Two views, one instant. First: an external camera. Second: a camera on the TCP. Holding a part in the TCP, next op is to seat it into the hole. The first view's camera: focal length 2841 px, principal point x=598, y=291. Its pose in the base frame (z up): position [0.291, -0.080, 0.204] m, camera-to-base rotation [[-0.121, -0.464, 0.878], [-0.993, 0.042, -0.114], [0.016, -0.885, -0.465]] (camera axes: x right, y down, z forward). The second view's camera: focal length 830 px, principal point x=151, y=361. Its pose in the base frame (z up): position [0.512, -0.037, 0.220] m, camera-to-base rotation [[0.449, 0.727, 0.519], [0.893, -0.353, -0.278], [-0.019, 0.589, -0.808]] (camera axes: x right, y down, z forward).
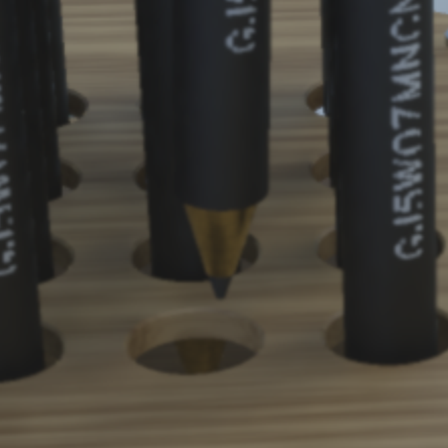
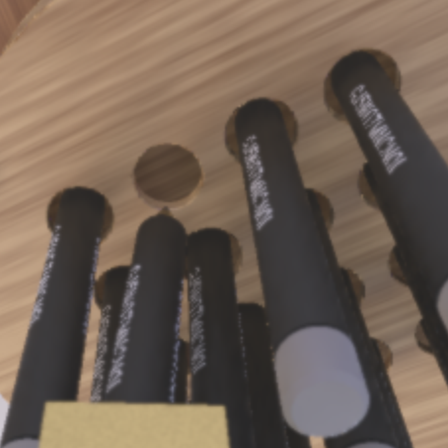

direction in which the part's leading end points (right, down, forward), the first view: [-0.07, 0.87, 0.48]
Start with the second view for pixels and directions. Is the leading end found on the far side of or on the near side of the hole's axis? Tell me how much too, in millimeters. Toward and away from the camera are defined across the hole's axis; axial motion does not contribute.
6 mm to the far side
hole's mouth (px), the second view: x=167, y=177
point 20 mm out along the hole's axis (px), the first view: x=185, y=183
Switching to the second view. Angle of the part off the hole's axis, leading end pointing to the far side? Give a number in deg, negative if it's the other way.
0
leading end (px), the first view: x=220, y=297
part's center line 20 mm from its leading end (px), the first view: x=221, y=142
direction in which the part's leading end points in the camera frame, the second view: [0.08, -0.59, 0.81]
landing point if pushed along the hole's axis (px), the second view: x=166, y=203
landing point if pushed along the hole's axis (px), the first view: x=221, y=317
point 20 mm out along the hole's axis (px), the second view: x=167, y=218
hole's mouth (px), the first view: x=194, y=340
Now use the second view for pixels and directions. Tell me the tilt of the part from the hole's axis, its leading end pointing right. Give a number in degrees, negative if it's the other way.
3
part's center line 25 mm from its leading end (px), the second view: x=158, y=263
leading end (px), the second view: x=166, y=208
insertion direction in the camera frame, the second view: [0.02, -0.59, 0.81]
